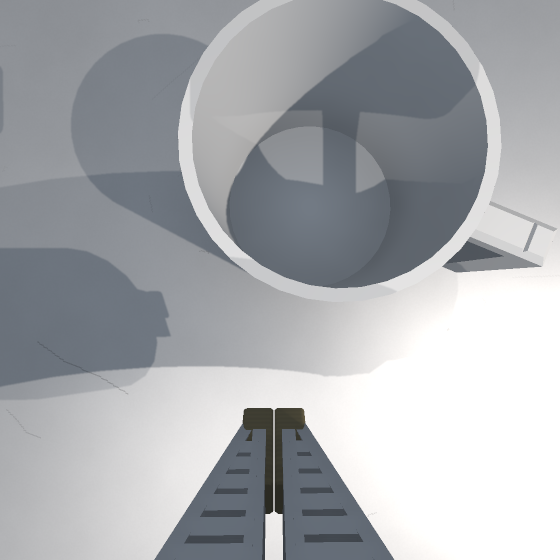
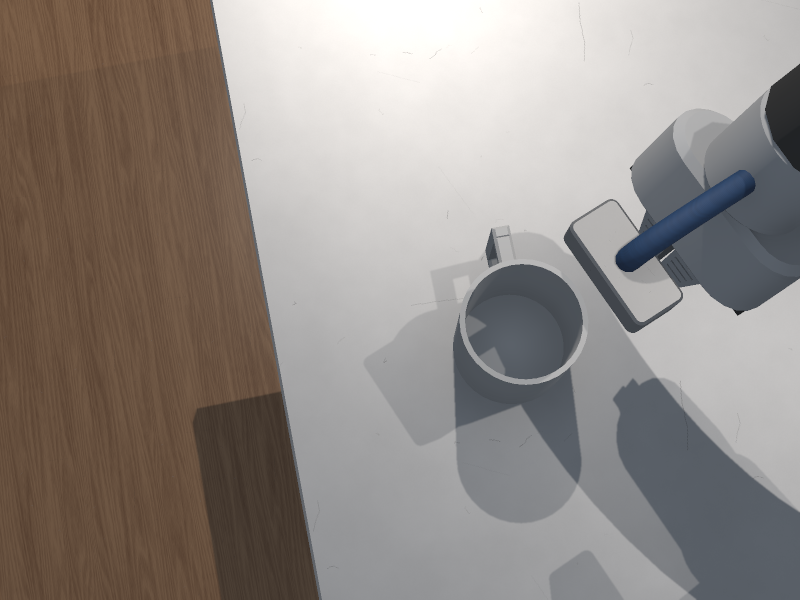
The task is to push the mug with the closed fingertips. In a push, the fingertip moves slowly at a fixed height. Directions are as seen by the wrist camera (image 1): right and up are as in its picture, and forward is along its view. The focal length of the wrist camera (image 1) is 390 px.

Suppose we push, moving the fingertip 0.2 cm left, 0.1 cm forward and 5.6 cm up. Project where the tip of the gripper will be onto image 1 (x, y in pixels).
(266, 224)

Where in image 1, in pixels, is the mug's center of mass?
(332, 194)

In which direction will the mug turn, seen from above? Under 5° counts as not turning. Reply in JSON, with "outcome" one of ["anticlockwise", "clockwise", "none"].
{"outcome": "clockwise"}
